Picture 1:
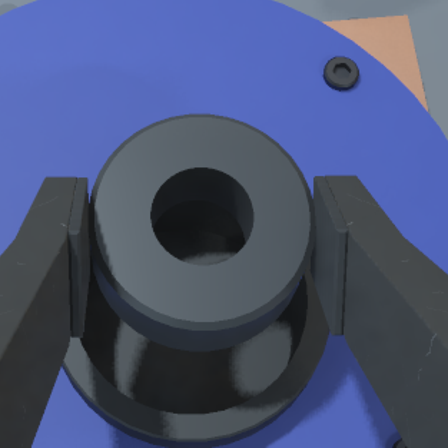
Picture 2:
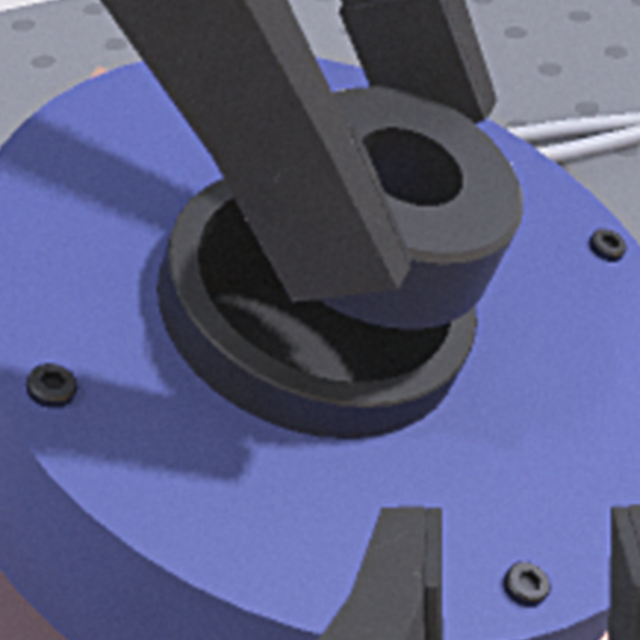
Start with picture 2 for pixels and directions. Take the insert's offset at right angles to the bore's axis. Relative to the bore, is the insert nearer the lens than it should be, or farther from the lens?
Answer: Nearer

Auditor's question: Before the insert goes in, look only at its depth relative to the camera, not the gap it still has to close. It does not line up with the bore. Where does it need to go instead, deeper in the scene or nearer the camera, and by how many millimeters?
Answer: Deeper in the scene, 1.3 mm

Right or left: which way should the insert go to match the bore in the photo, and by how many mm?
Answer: Left, 4.5 mm

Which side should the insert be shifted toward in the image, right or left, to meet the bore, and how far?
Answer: Left, 4.5 mm
